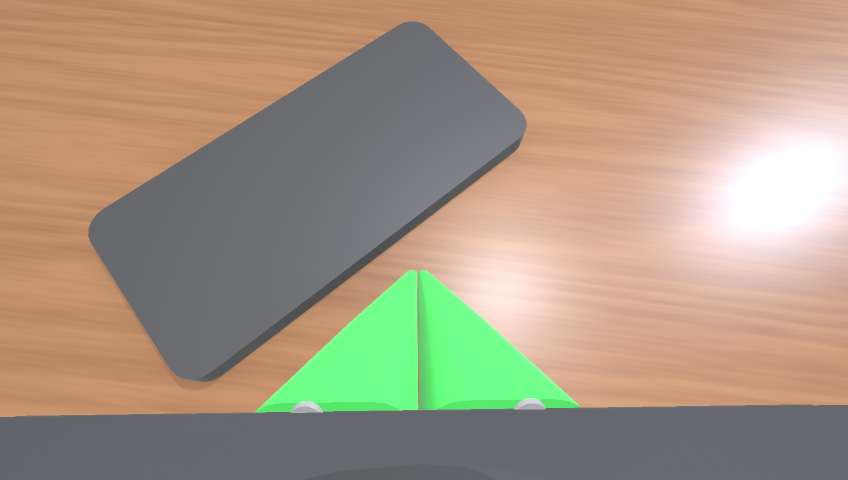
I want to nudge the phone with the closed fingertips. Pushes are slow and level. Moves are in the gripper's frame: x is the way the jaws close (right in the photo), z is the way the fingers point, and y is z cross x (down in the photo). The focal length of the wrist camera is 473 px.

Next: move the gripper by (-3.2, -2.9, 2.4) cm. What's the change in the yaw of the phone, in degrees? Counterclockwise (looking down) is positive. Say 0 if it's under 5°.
0
